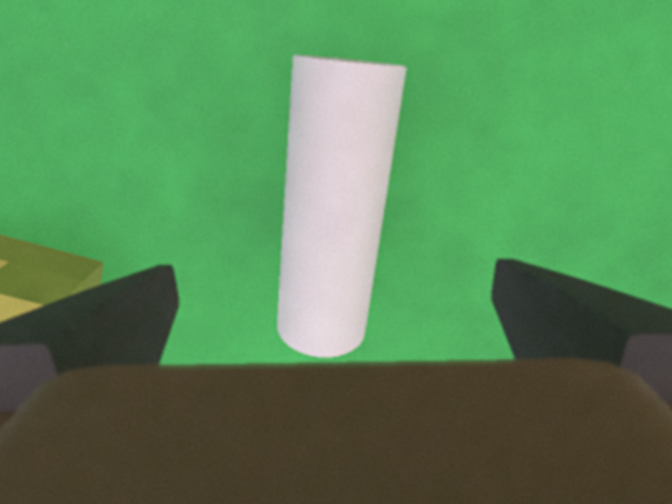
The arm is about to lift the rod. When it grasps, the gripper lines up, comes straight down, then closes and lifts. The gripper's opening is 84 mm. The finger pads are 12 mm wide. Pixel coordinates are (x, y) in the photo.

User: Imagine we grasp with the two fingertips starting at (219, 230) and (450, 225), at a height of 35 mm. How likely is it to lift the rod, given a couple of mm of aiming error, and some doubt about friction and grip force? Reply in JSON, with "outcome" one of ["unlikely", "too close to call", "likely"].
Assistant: {"outcome": "unlikely"}
